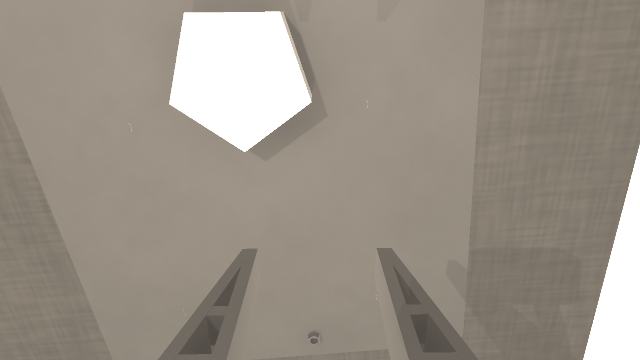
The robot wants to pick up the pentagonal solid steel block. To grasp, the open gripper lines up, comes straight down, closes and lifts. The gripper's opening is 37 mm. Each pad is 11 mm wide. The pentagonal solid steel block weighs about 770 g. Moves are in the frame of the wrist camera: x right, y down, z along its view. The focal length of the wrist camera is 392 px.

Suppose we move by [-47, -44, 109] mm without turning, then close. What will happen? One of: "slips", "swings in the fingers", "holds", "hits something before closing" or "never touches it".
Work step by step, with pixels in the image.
Open fingertips: [208, 150] and [270, 150]
Their height above the table: 27 mm
Way in: clear.
Between the pads: nothing. They close 5 mm short of it.
Answer: never touches it
